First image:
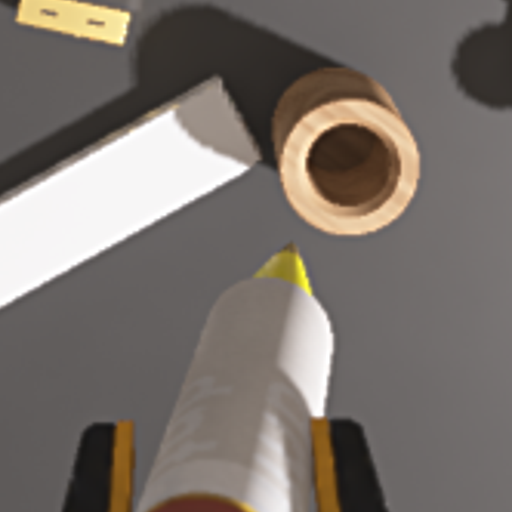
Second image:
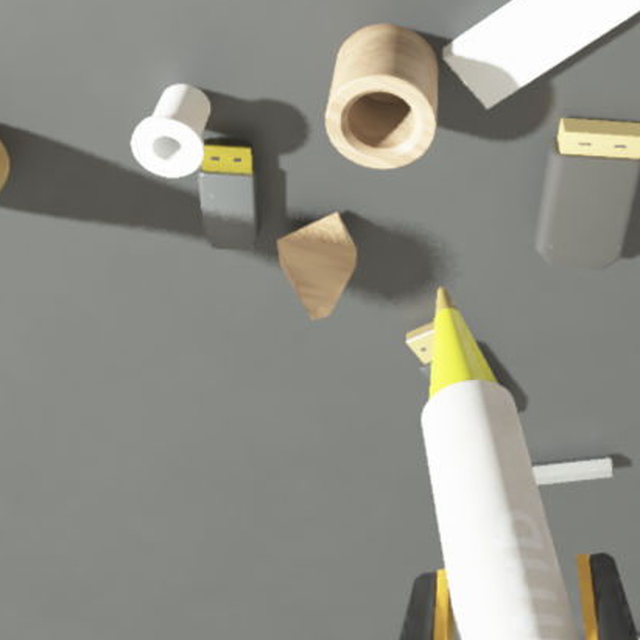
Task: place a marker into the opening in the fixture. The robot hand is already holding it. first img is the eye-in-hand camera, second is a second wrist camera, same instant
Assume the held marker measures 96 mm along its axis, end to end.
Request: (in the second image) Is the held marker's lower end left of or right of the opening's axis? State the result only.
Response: Right
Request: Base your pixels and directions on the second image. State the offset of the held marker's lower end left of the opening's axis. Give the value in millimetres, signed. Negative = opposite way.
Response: -15.9
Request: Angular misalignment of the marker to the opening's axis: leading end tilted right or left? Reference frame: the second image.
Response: Left
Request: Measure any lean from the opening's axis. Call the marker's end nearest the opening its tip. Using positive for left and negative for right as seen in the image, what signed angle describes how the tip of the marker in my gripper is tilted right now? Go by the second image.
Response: 9°
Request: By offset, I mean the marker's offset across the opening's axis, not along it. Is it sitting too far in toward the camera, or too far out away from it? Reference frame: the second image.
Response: Too far out away from it
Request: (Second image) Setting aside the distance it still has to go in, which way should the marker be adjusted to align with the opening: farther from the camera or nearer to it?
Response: Nearer
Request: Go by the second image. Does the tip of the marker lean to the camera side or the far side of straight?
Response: It leans to the far side, by 2°.
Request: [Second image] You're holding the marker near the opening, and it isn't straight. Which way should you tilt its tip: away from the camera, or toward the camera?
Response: toward
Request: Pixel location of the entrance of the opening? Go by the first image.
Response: (349,167)
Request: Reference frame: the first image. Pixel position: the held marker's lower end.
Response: (291,247)
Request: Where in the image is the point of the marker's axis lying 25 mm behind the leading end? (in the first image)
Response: (275,312)
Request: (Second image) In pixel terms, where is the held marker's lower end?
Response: (442,290)
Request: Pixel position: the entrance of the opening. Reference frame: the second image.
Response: (381,124)
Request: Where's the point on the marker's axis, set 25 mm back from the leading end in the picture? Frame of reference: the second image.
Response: (461,378)
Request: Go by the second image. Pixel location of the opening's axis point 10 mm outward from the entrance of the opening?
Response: (378,146)
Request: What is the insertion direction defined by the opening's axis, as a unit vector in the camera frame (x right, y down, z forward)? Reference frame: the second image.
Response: [-0.03, -0.58, 0.82]
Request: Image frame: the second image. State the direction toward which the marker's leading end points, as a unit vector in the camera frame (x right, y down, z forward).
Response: [-0.18, -0.55, 0.81]
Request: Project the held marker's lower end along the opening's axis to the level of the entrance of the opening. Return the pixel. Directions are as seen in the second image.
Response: (444,134)
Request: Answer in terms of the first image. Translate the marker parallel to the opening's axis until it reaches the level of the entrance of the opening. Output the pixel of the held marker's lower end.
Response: (272,142)
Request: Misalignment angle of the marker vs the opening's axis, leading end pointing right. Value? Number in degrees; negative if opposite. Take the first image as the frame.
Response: 8
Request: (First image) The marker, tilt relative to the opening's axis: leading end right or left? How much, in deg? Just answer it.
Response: 8 deg right
